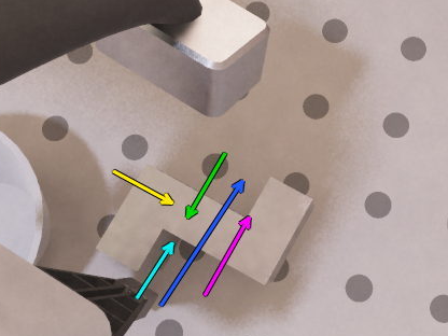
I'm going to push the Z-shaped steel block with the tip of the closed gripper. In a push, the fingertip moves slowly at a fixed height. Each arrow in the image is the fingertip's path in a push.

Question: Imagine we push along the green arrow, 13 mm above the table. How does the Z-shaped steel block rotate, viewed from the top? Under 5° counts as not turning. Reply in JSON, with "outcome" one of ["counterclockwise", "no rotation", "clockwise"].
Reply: {"outcome": "counterclockwise"}
